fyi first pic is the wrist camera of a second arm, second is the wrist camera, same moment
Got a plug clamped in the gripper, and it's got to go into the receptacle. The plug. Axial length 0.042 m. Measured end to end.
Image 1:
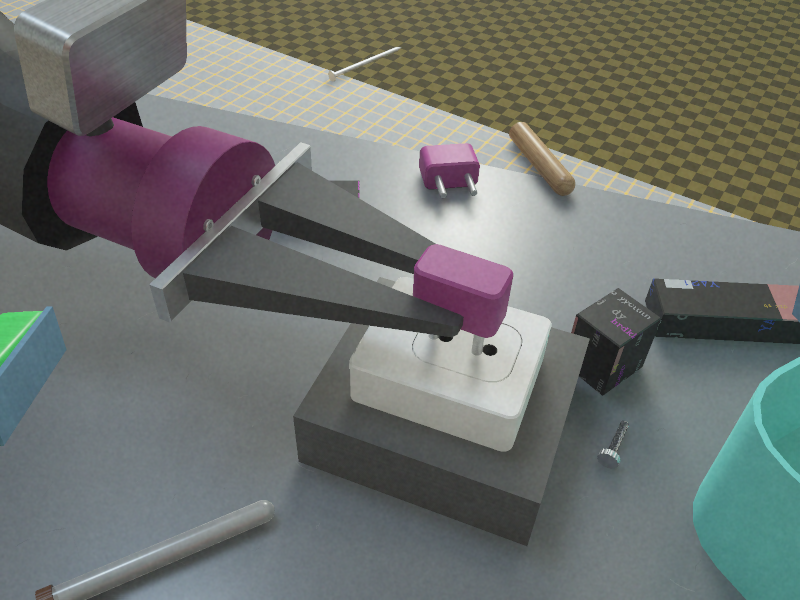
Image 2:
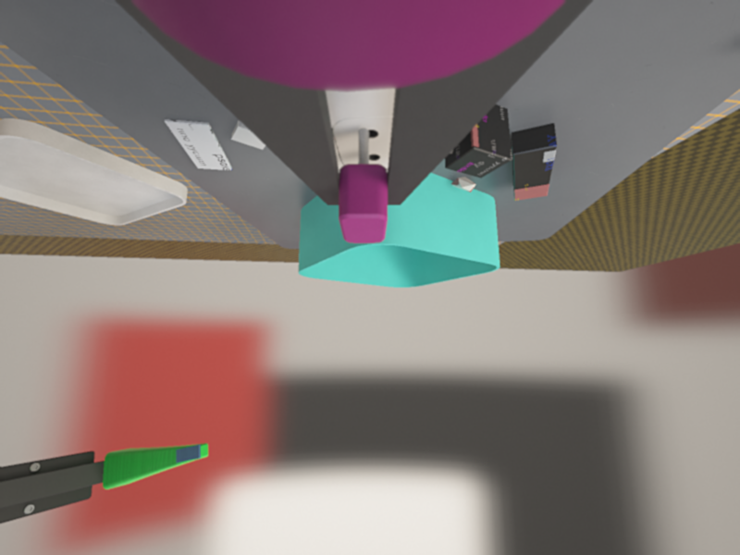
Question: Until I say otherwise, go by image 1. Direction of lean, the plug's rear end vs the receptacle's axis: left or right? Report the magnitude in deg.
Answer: 0°
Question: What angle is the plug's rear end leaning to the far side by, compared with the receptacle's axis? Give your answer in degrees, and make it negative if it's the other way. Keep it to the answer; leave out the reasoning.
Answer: 0
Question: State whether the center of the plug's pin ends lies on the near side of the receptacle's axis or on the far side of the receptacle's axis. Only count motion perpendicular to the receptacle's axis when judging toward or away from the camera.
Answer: near side
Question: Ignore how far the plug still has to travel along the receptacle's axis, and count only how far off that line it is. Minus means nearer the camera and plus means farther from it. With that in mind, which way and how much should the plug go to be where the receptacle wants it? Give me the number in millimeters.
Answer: +2.6 mm
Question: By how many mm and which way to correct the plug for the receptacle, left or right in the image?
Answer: 5.0 mm right
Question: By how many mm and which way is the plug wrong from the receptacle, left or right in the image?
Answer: 5.0 mm left
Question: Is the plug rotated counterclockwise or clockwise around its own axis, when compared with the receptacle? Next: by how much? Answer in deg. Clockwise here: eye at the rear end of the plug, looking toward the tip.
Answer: 4° clockwise
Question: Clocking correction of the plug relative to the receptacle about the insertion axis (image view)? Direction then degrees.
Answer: CCW 4 deg
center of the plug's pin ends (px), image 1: (454, 344)
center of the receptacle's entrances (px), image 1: (467, 343)
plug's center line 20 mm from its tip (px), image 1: (459, 309)
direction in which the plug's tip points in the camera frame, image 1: [-0.03, 0.70, 0.71]
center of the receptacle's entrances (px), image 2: (372, 146)
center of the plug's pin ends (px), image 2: (364, 143)
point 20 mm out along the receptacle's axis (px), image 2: (372, 186)
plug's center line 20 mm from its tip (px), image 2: (363, 185)
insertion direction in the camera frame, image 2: [0.00, -0.98, 0.19]
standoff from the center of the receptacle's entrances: 1.1 mm
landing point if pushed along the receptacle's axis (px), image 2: (364, 141)
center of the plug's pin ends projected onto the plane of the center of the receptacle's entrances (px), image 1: (454, 346)
